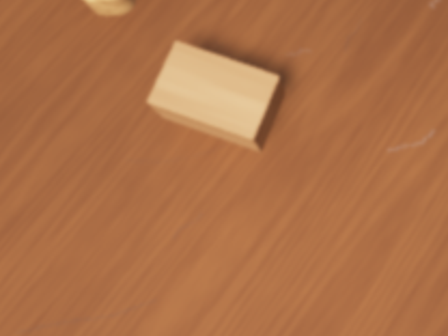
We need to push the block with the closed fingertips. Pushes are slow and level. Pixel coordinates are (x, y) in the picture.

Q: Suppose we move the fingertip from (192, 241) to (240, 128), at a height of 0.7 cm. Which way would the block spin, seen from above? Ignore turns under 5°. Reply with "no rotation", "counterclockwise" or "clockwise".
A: counterclockwise
